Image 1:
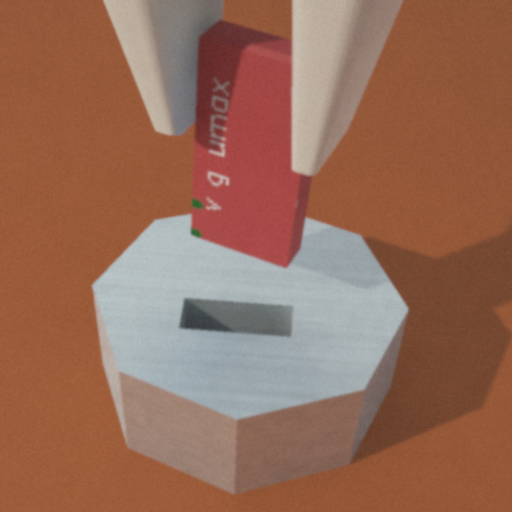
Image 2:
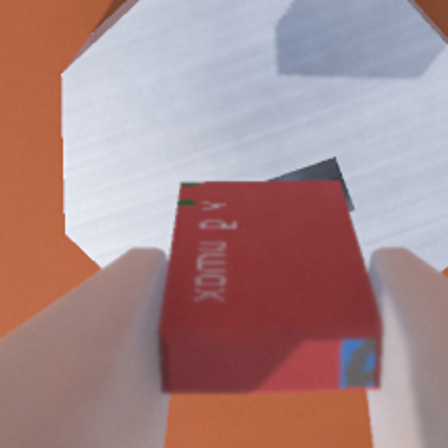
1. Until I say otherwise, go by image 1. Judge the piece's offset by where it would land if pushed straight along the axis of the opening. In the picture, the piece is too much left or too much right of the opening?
Too much right
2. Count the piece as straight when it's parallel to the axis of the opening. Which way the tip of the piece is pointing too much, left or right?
It points too much to the left.
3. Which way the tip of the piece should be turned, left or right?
It should be turned to the right.
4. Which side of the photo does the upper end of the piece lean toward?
The right.
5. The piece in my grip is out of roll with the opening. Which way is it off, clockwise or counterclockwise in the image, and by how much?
Clockwise, by 20°.
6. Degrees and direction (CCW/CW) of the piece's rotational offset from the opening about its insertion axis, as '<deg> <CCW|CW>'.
20 CW
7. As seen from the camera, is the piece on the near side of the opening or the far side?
far
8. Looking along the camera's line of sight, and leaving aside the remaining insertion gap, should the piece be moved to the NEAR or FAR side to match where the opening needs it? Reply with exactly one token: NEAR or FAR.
NEAR
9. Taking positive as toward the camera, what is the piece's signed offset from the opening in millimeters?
-5.9 mm
